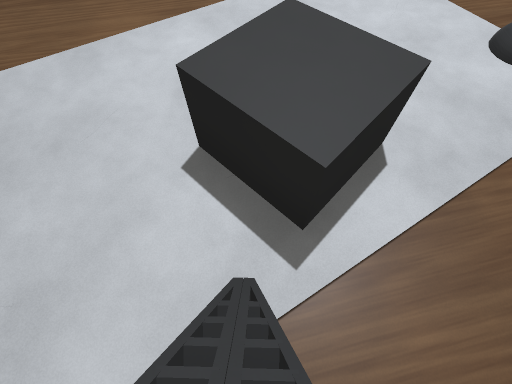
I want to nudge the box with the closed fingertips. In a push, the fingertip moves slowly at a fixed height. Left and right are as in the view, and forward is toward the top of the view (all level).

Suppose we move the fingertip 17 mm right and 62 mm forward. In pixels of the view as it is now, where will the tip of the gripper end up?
[275, 171]

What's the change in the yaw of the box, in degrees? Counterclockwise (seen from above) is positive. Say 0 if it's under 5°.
0

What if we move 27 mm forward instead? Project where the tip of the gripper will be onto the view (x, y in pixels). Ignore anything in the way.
[244, 227]
